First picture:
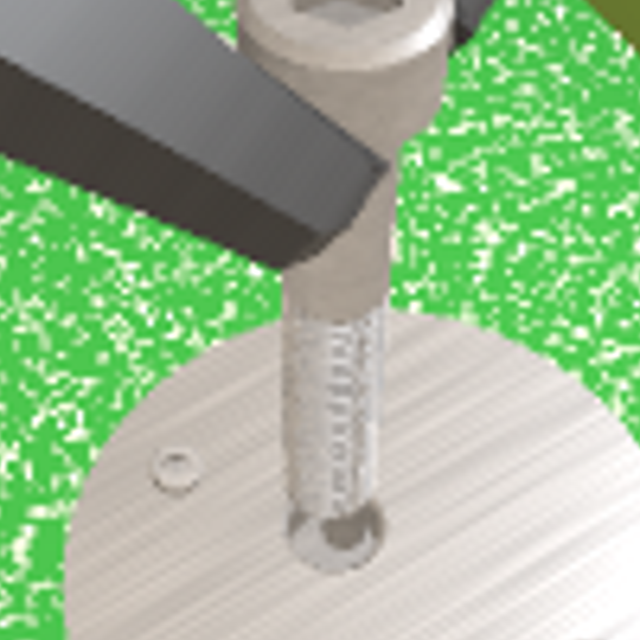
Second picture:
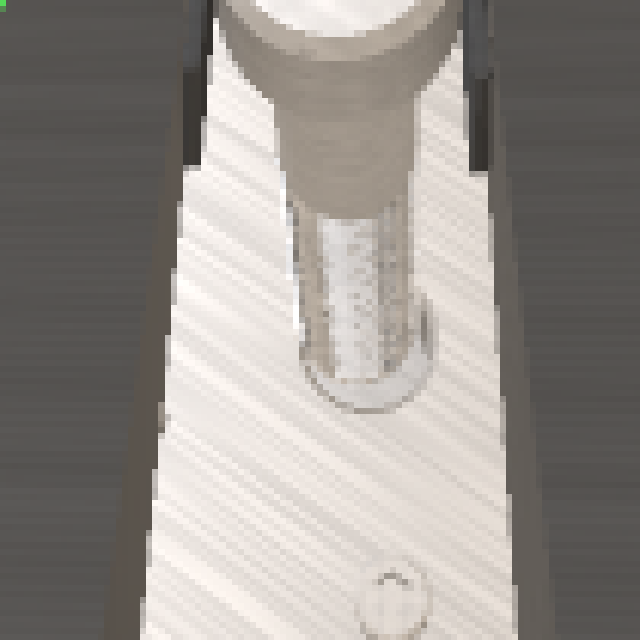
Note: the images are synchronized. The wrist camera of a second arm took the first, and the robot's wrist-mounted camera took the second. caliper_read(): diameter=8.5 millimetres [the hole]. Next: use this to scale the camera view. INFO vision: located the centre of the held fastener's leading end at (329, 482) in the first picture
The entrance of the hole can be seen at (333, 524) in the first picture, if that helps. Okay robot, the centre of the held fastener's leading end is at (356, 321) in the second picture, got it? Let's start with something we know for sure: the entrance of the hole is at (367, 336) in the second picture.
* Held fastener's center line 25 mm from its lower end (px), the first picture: (334, 305)
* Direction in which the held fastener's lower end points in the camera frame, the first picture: [-0.01, 0.38, 0.92]
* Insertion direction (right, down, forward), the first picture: [-0.02, 0.35, 0.94]
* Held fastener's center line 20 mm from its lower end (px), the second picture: (350, 203)
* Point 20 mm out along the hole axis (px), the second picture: (372, 216)
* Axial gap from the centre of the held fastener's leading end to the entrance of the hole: 0.57 cm
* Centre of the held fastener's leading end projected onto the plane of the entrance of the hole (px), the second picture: (355, 353)
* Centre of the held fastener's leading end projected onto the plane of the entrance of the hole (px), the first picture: (327, 513)

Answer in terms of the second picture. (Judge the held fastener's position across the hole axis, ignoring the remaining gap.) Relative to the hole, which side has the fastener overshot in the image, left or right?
Left

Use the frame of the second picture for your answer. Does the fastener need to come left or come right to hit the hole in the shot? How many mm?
Right, 0.8 mm

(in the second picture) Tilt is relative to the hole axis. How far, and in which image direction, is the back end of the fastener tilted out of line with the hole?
2° to the left

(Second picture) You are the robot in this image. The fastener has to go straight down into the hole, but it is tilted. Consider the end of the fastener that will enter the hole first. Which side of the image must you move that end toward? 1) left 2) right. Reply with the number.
1

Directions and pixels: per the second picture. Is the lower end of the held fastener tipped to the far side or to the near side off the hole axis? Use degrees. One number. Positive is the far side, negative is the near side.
1

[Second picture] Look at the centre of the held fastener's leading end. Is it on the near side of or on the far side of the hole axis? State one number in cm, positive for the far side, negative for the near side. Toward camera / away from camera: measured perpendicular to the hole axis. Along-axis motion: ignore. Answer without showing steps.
-0.11

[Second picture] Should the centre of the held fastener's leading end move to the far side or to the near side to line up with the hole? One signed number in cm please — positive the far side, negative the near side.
0.11

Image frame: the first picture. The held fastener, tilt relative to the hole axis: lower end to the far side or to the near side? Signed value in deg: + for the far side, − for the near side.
-2

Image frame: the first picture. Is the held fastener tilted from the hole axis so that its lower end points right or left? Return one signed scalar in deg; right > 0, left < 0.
1

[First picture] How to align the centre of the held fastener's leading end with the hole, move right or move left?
Right

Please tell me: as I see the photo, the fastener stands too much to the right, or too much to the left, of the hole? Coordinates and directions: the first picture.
Too much to the left
